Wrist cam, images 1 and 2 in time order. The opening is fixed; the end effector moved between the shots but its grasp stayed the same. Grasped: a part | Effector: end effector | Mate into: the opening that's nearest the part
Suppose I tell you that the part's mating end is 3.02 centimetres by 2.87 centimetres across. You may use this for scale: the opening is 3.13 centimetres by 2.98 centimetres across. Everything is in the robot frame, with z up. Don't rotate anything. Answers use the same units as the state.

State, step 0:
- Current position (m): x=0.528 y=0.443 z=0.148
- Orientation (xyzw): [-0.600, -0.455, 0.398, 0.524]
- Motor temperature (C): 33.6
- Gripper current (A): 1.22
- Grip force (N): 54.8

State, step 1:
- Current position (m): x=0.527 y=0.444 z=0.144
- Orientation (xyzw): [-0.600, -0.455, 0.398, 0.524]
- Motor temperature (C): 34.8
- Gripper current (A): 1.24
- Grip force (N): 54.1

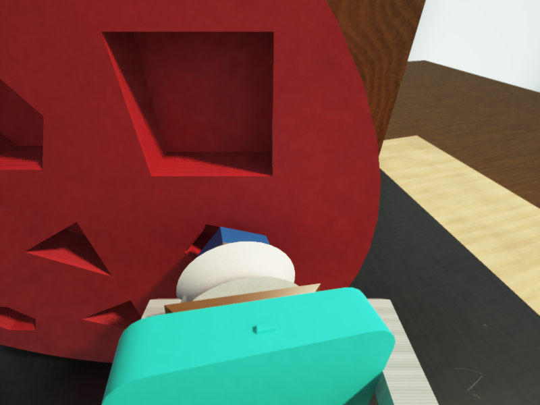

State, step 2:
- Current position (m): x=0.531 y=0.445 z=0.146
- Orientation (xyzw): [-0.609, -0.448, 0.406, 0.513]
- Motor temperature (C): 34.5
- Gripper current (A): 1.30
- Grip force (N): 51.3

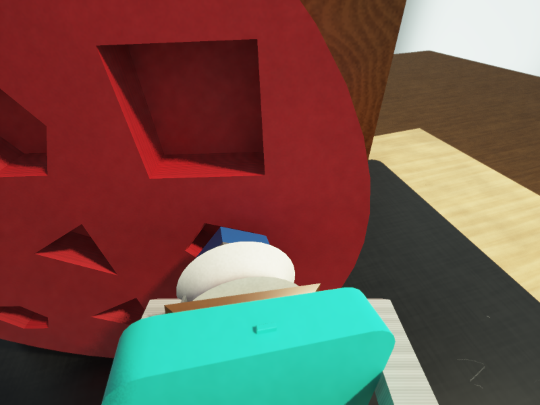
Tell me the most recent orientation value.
[-0.609, -0.448, 0.406, 0.513]
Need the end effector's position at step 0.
x=0.528 y=0.443 z=0.148
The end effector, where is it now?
x=0.531 y=0.445 z=0.146
